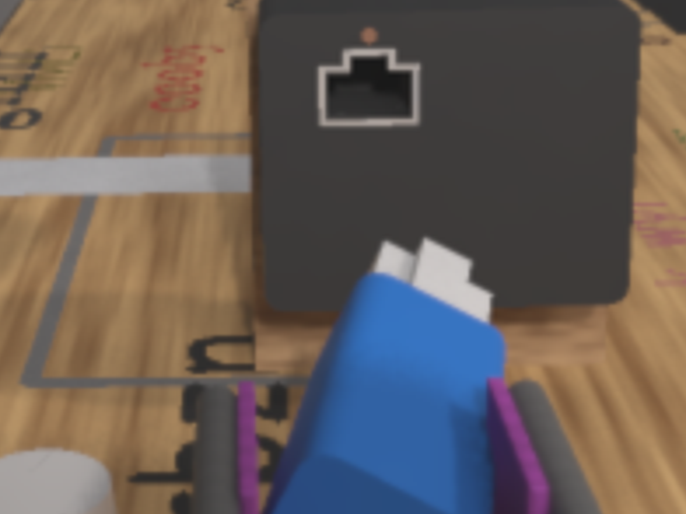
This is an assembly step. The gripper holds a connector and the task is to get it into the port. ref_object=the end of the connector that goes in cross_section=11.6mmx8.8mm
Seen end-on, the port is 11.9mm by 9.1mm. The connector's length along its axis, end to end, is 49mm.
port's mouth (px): (369, 95)
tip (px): (423, 294)
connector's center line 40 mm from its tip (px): (377, 498)
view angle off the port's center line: 16°
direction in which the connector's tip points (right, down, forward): [0.23, -0.25, 0.94]
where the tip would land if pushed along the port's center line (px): (369, 124)
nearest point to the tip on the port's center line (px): (422, 255)
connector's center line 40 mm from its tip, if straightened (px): (491, 510)

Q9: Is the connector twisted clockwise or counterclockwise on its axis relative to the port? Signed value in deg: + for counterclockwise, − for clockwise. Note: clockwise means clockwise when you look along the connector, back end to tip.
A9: -25

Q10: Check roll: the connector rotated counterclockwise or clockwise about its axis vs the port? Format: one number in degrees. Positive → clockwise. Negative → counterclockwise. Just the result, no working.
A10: +25

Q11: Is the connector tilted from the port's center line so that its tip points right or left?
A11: right

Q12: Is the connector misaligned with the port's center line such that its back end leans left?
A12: yes

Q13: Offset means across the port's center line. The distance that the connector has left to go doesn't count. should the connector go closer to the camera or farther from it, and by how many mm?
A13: closer to the camera, 4.0 mm

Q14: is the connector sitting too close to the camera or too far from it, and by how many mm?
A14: too far from the camera, 4.0 mm

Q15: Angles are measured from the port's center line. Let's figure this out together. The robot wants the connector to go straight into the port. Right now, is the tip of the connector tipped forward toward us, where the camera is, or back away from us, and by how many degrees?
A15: Back away from us, 4 degrees.

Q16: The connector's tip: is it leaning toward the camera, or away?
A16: away
